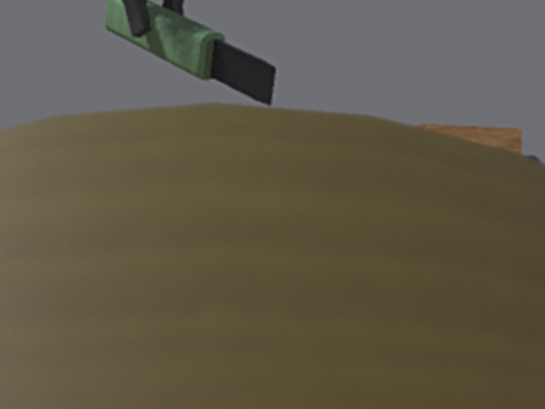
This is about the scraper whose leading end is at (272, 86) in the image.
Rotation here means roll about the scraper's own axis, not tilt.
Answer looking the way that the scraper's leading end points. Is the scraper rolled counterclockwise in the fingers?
no
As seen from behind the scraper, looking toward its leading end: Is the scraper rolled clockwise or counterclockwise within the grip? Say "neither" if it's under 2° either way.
clockwise
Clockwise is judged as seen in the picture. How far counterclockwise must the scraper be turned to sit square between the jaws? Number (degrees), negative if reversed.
-12.0
